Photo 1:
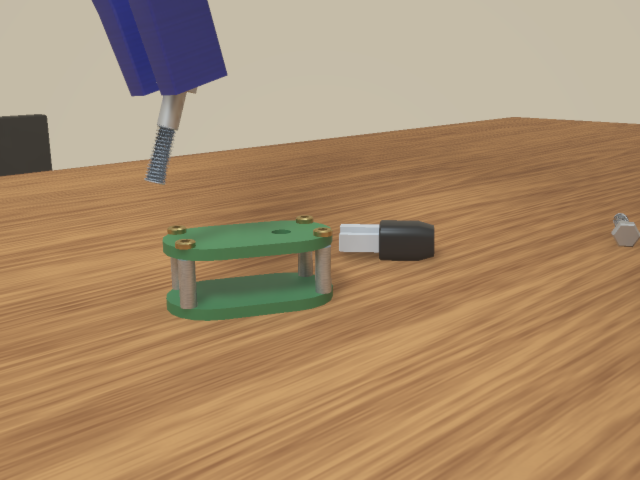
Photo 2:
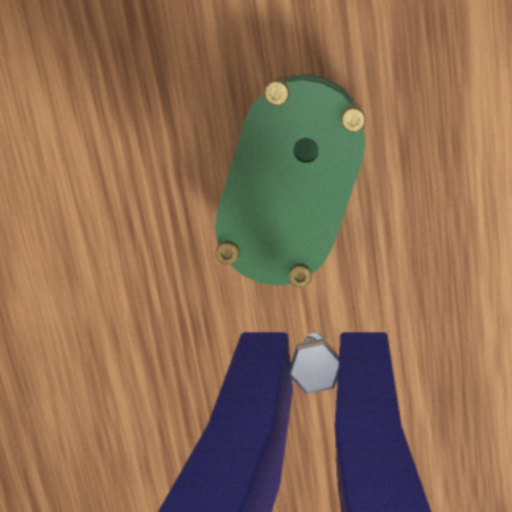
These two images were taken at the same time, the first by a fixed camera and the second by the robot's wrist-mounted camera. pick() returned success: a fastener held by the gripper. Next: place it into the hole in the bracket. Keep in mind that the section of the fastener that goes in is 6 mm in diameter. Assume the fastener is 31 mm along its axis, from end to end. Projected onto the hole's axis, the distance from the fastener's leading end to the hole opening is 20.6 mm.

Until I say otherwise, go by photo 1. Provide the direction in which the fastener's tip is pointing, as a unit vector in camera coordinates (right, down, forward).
[-0.25, 0.96, 0.09]
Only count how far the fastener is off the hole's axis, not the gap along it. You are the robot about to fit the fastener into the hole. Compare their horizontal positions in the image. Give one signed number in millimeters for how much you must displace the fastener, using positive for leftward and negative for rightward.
-35.9 mm
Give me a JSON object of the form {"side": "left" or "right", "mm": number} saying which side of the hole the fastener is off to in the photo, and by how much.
{"side": "left", "mm": 35.9}
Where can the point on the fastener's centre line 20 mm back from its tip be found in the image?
(171, 110)
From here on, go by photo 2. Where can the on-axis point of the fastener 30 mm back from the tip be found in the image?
(315, 367)
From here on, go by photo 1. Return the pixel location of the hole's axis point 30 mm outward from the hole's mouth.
(278, 135)
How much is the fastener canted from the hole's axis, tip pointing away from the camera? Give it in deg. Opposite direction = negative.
-6
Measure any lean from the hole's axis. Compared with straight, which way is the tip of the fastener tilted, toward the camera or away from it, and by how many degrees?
Toward the camera, 6°
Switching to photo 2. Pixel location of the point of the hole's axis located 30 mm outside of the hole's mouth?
(299, 175)
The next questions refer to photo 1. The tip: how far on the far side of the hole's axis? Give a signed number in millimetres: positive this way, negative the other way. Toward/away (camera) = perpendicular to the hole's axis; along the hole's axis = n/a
-22.4
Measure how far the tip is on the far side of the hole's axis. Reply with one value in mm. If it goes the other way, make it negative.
-22.4
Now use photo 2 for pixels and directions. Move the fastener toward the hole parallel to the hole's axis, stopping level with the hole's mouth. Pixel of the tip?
(317, 311)
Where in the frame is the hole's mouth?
(306, 150)
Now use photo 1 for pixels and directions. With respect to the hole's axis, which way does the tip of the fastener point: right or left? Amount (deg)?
left, 16°
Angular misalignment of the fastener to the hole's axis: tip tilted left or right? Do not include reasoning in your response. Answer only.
left
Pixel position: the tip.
(154, 182)
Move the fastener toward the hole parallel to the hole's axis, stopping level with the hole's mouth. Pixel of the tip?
(159, 255)
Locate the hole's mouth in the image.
(281, 231)
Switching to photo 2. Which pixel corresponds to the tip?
(314, 345)
